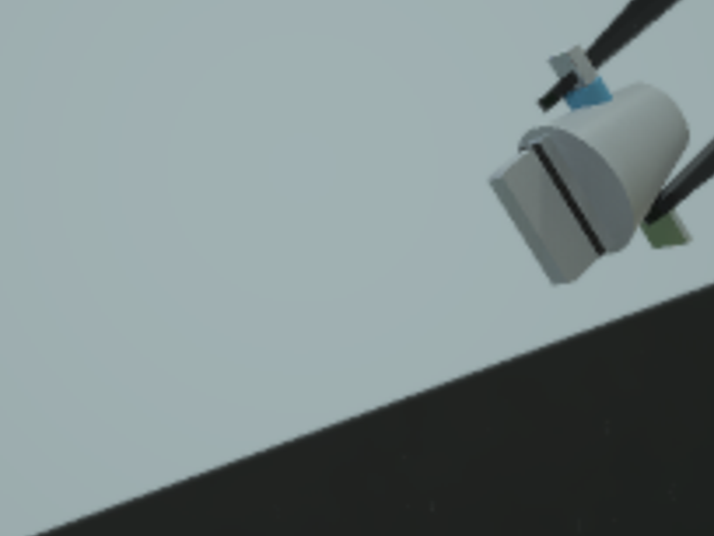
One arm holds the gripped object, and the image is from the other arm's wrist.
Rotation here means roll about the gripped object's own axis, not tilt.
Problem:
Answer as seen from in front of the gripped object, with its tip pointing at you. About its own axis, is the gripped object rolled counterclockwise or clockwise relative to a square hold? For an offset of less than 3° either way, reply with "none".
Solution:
clockwise
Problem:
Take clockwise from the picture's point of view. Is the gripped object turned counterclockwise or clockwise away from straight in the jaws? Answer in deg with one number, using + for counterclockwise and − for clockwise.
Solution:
-16
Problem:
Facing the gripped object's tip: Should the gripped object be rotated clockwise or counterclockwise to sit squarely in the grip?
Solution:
counterclockwise
